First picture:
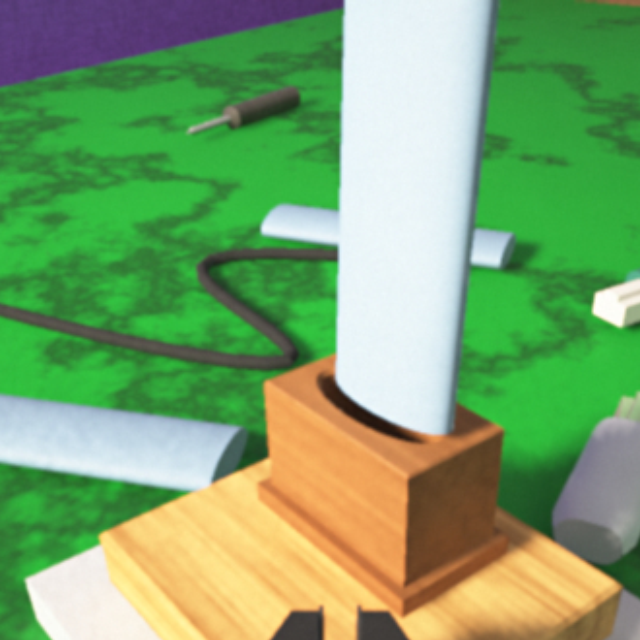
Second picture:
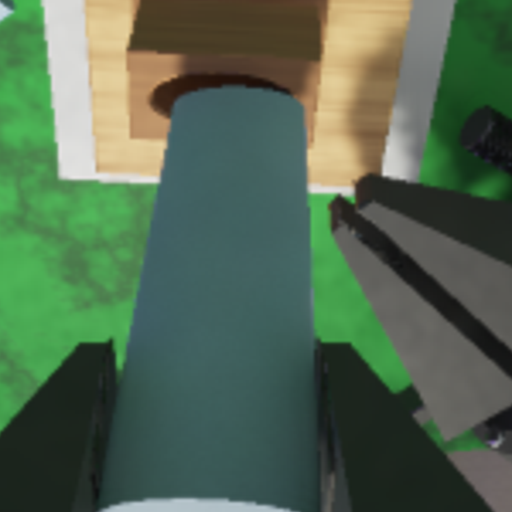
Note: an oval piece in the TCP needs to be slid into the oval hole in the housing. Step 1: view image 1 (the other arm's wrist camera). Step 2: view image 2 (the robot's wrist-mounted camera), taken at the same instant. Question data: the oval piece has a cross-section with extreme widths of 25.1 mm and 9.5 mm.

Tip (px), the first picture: x=392, y=401
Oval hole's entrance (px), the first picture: x=379, y=402
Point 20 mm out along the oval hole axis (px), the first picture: x=380, y=289
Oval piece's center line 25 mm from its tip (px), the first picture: x=401, y=249
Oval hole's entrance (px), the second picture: x=222, y=101
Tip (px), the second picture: x=239, y=108
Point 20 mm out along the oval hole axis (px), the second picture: x=216, y=163
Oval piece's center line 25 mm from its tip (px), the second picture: x=233, y=183
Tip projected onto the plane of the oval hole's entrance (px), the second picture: x=239, y=103
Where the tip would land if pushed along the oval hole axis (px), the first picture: x=392, y=411
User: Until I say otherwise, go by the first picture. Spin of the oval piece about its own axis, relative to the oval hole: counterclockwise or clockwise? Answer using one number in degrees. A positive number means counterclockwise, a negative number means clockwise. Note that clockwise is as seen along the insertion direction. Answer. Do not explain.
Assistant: +2
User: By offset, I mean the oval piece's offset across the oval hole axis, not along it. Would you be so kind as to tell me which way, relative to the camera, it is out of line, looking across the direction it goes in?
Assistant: Toward the camera
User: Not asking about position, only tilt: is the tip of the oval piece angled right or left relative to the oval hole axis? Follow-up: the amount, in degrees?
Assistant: 2 degrees left
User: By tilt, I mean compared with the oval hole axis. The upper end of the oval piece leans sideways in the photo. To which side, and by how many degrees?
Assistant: Right, 2°
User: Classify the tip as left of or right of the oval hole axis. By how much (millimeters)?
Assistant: 2.1 mm right
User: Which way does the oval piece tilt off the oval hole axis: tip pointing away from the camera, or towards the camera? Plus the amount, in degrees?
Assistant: 2 degrees towards
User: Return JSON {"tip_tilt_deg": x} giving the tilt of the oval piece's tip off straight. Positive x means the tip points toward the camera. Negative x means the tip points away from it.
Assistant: {"tip_tilt_deg": 2}
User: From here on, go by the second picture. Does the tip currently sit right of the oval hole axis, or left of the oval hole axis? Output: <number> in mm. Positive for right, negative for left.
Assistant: +3.3
